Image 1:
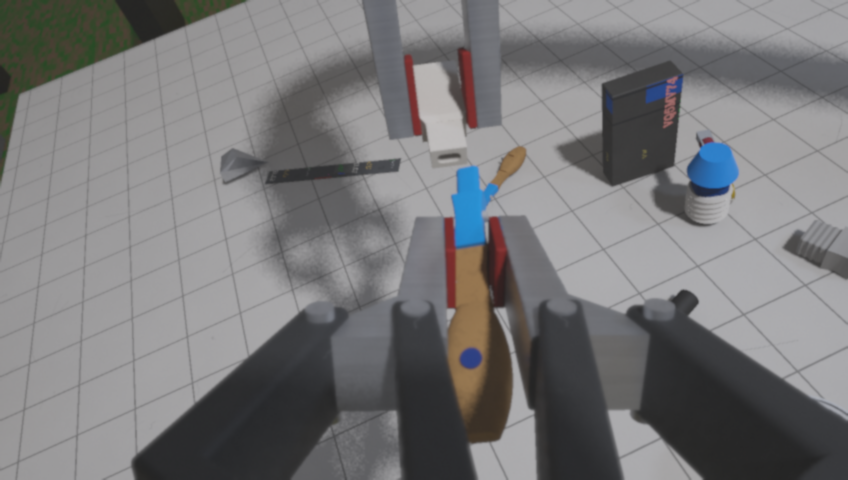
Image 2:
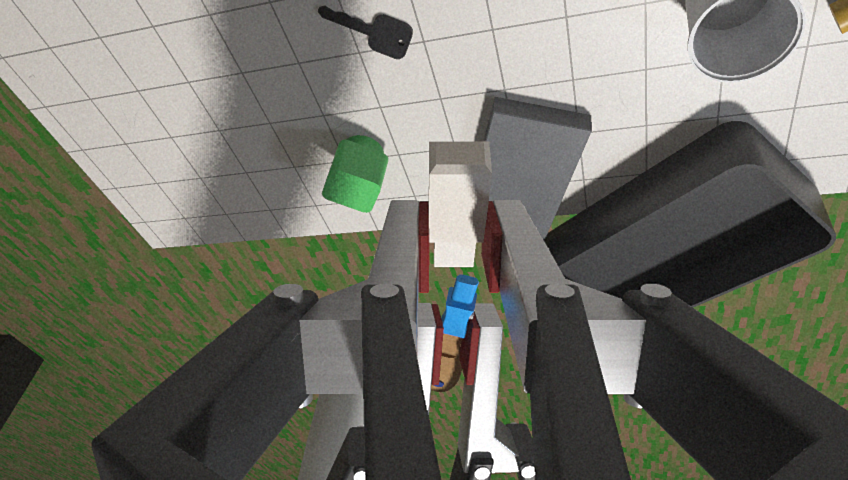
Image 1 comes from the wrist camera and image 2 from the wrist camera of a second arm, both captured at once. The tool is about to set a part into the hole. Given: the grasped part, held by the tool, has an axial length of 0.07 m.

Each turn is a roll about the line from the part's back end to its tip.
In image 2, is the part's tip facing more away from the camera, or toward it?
toward
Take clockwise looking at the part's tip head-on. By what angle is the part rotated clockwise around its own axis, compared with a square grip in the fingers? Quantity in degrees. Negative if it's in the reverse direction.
+15.1
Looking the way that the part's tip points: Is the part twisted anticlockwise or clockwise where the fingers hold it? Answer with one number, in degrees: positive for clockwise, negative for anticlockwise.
-15.1
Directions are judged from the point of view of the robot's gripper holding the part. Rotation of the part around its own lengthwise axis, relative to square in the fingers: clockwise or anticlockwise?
anticlockwise
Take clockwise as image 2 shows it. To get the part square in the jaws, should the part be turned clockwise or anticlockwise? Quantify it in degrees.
anticlockwise, 15.1 degrees
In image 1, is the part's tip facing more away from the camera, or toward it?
away
